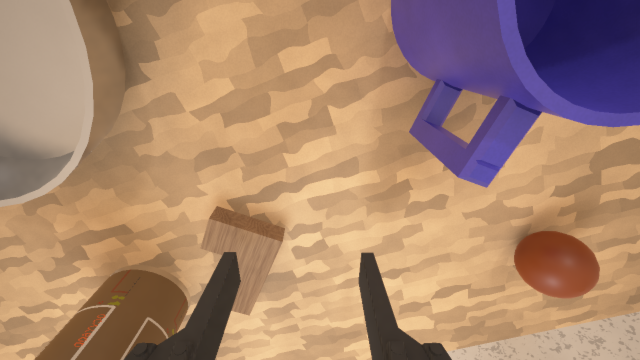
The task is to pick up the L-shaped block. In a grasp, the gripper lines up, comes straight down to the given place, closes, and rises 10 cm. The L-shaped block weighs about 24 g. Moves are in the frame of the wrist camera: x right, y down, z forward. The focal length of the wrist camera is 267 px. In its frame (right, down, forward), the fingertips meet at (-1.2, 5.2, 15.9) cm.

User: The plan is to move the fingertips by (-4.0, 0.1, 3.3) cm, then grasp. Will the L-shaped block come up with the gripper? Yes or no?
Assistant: Yes

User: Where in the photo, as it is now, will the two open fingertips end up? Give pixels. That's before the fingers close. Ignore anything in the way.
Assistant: (197, 254) and (297, 254)

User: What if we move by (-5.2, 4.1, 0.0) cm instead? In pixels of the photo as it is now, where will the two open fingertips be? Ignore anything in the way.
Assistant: (150, 337) and (271, 336)
